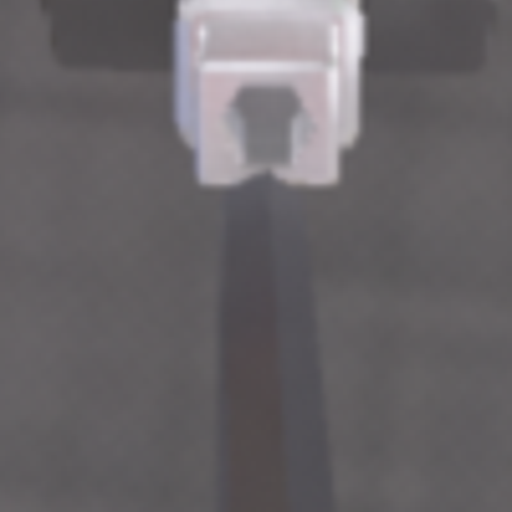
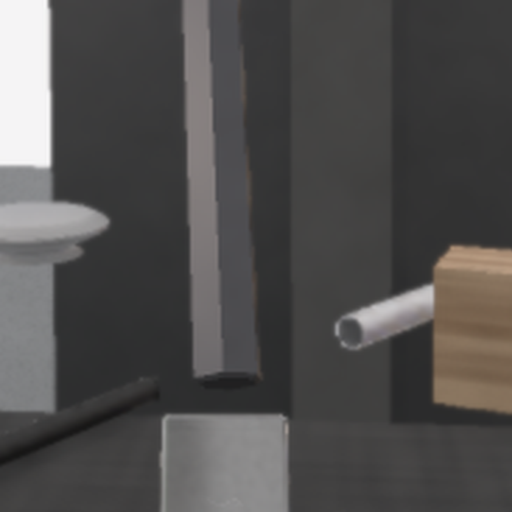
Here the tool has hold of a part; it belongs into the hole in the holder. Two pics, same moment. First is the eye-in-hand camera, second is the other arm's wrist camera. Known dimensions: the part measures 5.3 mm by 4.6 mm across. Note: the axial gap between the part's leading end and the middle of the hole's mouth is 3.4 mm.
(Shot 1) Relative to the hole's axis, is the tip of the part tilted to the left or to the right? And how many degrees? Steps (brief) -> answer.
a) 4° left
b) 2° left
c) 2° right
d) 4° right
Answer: Tip at (260, 210)
20 mm back along its center line: (269, 393)
If it were straight, that would be at (253, 393)
The difference has a component of 16.1 px to the right
At about 21.13 px/mm, that's 16.1 / 21.13 = 0.8 mm
Its rear end leans asin(0.8 / 20) = 2° that way, so its tip points to the left
Answer: b
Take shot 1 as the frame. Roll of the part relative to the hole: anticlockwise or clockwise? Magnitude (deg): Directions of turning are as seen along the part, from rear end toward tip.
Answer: anticlockwise, 22°
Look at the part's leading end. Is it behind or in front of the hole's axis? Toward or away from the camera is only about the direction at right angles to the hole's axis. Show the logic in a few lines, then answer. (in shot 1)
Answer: Shot 1: tip at (260, 210), hole at (266, 125)
Shot 2: tip at (228, 383), hole at (224, 422)
Let g be the gap along the axis, d the offset away from shot 1's camera, and s the offset to the right in shot 1
s ≈ -0.2 mm
In shot 1 it looks 4.7 mm out along the axis: 0.38 g + 0.92 d = 4.7
In shot 2 it looks 2.7 mm out along the axis: 0.99 g - 0.17 d = 2.7
Solving: g = 3.4 mm, d = 3.7 mm
Answer: behind
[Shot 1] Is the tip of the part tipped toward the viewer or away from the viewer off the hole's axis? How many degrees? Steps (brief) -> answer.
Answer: Tip at (260, 210)
20 mm back along its center line: (269, 393)
If it were straight, that would be at (253, 393)
The difference has a component of 0.1 px toward the viewer
At about 19.55 px/mm, that's 0.1 / 19.55 = 0.0 mm
Its rear end leans asin(0.0 / 20) = 0° that way
Answer: 0°
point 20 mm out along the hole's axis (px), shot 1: (261, 287)
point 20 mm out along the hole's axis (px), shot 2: (223, 151)
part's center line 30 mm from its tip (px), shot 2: (212, 21)
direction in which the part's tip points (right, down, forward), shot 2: [0.04, 0.89, -0.46]
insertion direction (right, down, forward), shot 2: [0.00, 0.89, -0.46]
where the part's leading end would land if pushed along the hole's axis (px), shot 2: (228, 432)
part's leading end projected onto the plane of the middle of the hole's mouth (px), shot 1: (261, 185)
